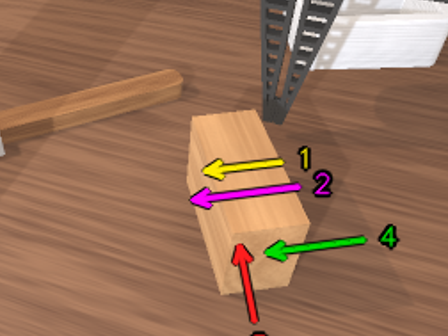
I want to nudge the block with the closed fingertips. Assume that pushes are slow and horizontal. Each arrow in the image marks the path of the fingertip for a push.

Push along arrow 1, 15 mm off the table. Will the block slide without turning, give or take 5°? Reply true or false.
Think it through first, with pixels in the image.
The push goes from (280, 162) to (206, 171).
In the image, it goes mostly left.
The center of mass is at (238, 198). Projected to the push's height, it's at (236, 211).
The push's line passes above the center of mass.
Pushing left, above the center of mass, turns it counterclockwise.
Answer: false
